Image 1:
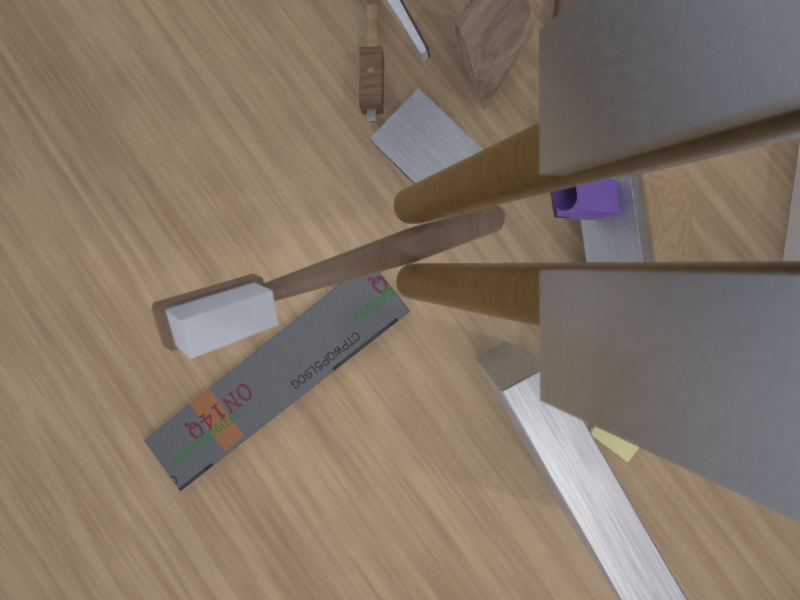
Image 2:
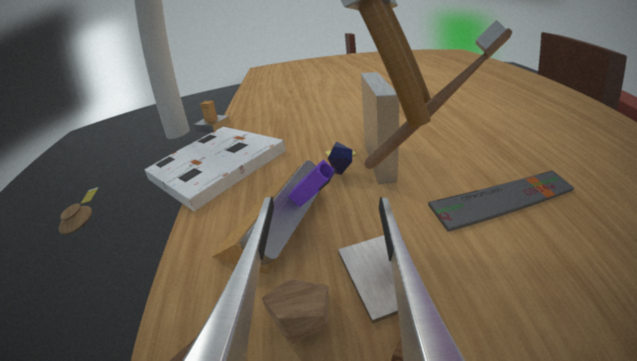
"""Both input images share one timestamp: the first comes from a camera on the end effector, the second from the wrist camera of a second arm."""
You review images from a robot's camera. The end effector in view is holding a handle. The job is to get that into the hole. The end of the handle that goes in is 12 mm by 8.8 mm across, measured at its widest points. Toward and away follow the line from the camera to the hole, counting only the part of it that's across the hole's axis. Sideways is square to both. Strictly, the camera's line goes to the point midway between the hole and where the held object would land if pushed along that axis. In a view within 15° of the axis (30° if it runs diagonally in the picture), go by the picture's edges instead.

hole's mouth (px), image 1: (564, 194)
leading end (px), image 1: (499, 216)
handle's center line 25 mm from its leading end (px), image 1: (464, 228)
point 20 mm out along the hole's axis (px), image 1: (539, 191)
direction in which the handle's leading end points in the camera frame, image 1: [0.71, -0.31, 0.63]
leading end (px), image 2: (367, 166)
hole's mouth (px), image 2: (326, 170)
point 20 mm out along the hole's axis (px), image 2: (343, 154)
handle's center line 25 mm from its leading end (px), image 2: (393, 142)
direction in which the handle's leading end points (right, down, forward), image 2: [-0.64, 0.62, 0.45]
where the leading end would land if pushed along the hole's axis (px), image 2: (346, 182)
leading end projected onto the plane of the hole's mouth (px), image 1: (529, 218)
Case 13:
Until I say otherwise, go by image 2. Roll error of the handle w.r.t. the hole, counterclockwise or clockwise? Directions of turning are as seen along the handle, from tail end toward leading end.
clockwise
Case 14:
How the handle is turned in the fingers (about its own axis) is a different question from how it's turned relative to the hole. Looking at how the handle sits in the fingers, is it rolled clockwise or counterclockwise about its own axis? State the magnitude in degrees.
clockwise, 12°
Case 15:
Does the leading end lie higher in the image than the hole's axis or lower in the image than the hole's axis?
lower
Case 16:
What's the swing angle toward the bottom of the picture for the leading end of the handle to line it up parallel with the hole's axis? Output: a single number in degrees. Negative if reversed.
-2
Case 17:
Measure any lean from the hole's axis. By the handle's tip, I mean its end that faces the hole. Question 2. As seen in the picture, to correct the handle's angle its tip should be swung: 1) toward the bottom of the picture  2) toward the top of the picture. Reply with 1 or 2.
2
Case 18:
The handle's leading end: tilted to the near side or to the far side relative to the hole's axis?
near side
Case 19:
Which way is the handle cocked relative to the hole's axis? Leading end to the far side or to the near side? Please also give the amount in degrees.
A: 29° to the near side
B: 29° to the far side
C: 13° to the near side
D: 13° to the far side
C
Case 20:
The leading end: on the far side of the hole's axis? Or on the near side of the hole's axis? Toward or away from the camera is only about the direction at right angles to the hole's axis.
far side
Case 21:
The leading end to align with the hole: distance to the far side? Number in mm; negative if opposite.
-9.1
